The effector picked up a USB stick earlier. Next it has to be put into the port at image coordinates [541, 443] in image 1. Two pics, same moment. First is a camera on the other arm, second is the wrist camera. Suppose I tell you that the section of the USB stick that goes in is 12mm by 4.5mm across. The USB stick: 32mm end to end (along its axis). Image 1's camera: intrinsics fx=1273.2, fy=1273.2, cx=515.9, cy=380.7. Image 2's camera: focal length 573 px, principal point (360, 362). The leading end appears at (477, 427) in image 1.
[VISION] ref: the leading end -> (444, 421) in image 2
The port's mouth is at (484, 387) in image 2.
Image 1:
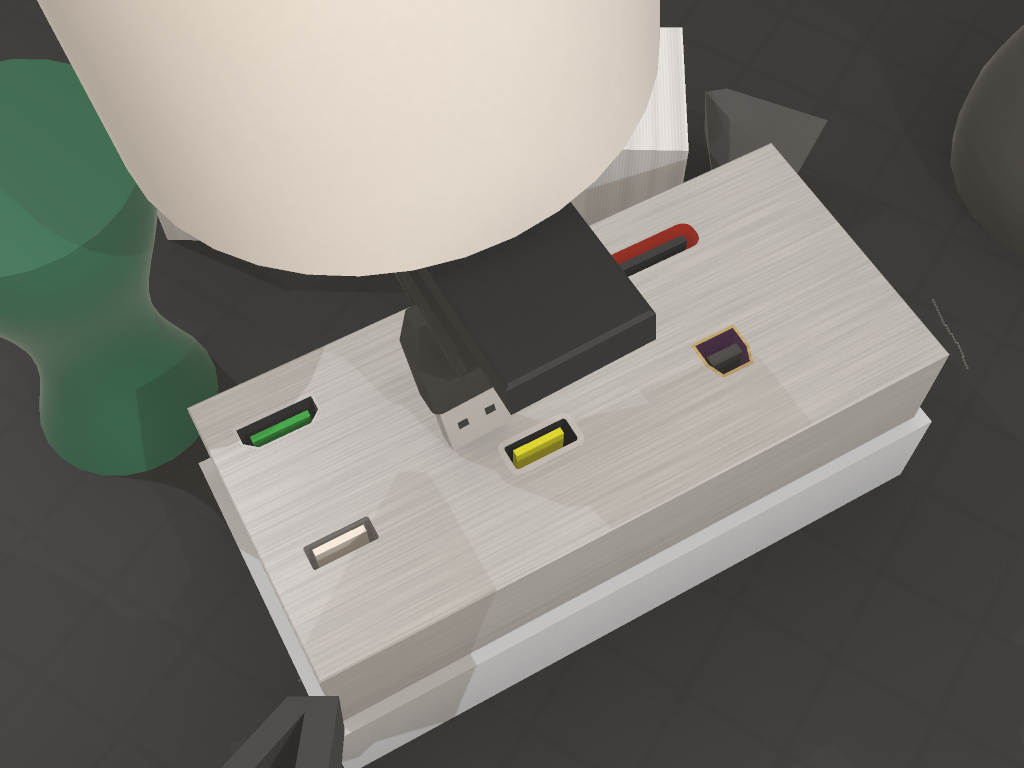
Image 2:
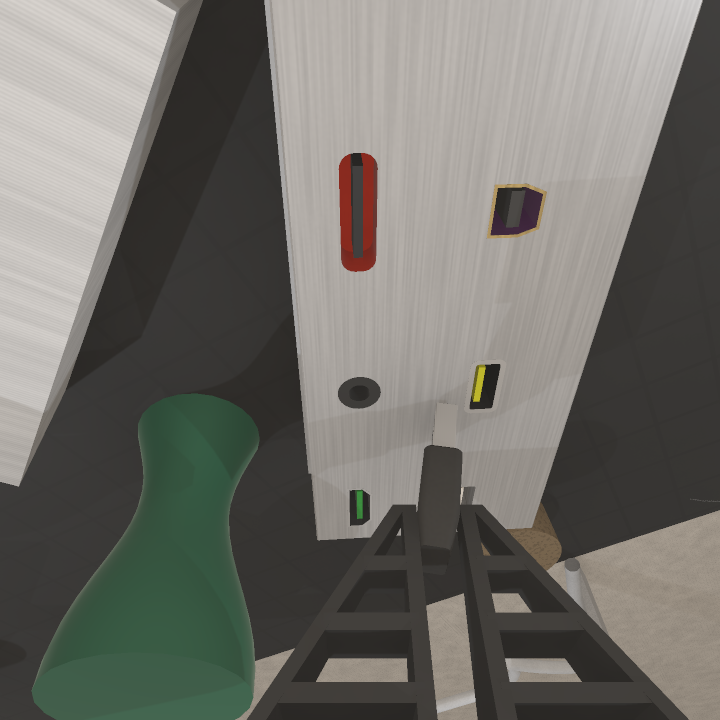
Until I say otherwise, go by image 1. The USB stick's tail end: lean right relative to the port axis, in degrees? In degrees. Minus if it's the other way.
-9.9
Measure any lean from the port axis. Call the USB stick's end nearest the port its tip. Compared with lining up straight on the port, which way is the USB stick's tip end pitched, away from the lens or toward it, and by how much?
Toward the lens, 9.9°
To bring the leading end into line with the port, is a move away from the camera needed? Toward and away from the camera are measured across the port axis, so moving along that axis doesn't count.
No
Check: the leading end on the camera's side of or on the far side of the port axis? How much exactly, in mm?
Far side, 2.9 mm
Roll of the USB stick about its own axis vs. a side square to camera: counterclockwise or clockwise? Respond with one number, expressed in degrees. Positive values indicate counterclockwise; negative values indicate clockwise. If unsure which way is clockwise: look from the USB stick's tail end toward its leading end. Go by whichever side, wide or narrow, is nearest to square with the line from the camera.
12.3
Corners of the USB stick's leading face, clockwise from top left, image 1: (442, 435), (501, 403), (512, 420), (453, 452)
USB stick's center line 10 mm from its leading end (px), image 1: (465, 392)
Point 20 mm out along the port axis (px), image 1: (542, 387)
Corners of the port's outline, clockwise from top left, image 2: (476, 364), (501, 363), (492, 408), (468, 409)
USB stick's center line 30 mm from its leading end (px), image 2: (434, 549)
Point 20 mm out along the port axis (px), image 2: (510, 461)
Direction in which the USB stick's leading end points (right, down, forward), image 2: [0.17, -0.69, 0.71]
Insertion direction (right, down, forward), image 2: [-0.07, -0.64, 0.77]
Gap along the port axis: 1.0 mm
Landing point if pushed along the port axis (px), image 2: (443, 418)
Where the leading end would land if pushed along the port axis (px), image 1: (477, 430)
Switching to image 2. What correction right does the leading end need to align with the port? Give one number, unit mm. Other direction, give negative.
10.0
